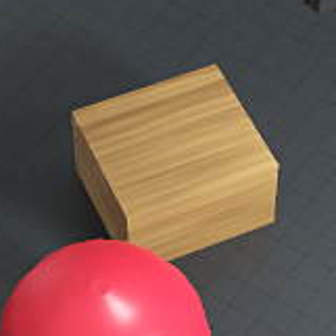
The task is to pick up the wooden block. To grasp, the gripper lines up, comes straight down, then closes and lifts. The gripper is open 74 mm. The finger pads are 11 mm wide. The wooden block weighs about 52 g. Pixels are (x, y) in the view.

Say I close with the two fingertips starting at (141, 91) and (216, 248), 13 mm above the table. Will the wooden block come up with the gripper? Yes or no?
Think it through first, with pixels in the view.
Way in: clear.
The fingers overlap it by 19 mm from their tips.
Width at the pads: 49 mm
Once gripped, the pads press on it head-on.
Weight: about 52 g
Center of mass: (173, 167), 2 mm horizontally from the middle of where it's gripped
The pads can hold that.
Answer: Yes
